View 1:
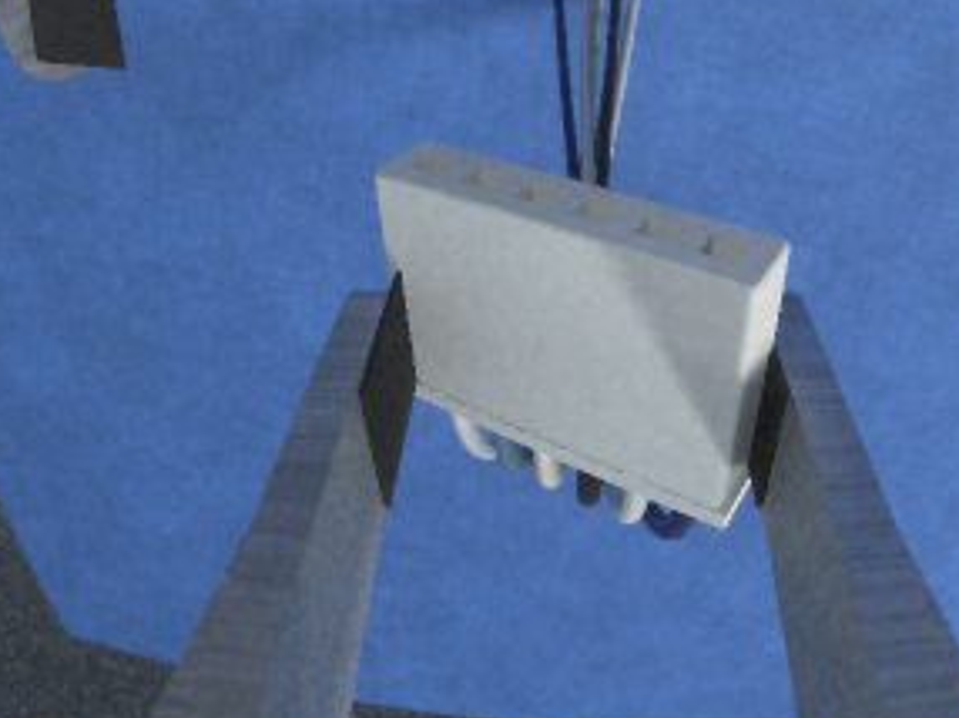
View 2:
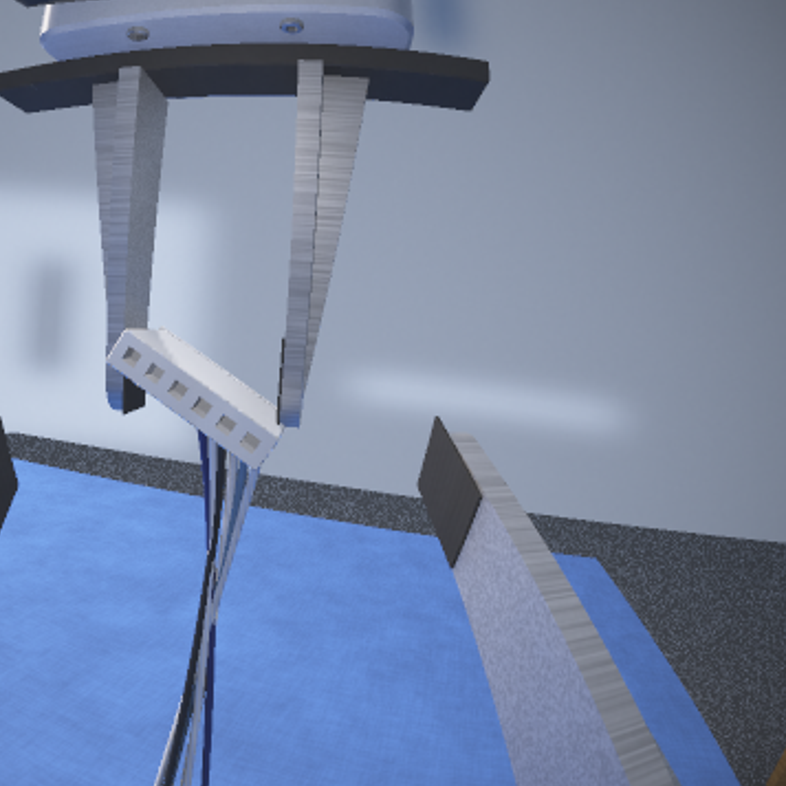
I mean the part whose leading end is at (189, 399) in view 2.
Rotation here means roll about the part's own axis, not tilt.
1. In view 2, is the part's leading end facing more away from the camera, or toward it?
Toward
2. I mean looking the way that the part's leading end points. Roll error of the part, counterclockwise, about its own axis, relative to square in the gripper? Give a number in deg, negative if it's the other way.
+31
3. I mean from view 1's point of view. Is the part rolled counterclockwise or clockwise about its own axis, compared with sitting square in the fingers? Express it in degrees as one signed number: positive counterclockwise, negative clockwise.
-31
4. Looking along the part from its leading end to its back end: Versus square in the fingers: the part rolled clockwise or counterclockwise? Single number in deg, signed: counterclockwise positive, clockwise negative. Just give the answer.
-31
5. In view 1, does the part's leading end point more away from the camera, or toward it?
Toward
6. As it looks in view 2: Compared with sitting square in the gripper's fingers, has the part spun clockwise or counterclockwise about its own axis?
Clockwise
